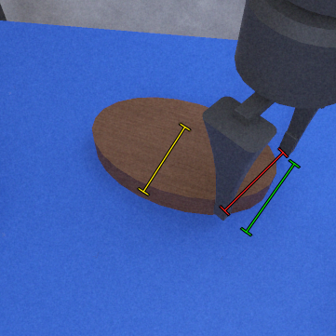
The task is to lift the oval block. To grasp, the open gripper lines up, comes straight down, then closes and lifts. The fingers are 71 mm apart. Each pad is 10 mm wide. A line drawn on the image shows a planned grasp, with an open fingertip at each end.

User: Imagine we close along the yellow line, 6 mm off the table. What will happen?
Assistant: A finger hits the oval block on the way in.
